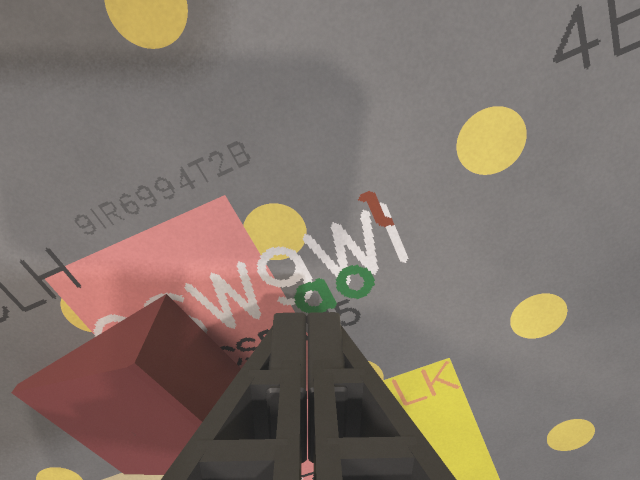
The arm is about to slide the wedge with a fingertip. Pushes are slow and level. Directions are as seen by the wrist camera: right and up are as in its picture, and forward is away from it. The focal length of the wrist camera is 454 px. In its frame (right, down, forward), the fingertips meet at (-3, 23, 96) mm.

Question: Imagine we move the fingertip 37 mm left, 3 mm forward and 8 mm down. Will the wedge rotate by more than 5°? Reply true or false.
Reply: true

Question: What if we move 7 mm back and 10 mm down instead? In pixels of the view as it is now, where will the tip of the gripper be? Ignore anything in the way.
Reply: (305, 404)
